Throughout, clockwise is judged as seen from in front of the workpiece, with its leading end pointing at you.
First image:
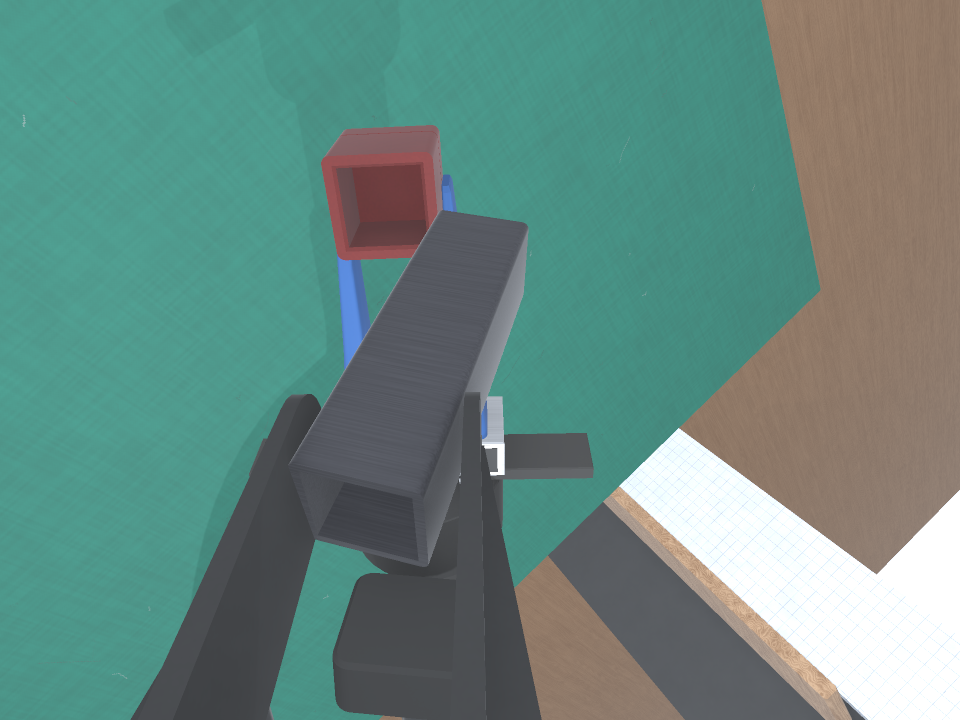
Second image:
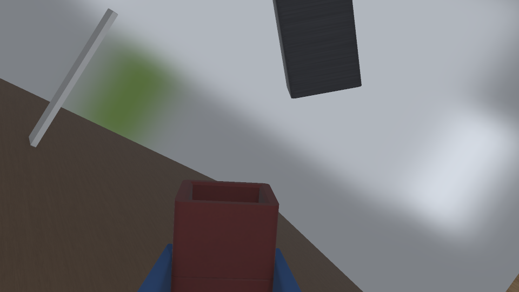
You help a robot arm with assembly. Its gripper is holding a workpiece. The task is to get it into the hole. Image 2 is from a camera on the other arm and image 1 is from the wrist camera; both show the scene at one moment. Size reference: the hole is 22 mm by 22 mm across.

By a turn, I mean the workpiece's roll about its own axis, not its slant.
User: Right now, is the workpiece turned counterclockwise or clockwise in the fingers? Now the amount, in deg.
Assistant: 2° counterclockwise

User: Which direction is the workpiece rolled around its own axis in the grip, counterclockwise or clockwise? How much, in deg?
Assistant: 2° counterclockwise
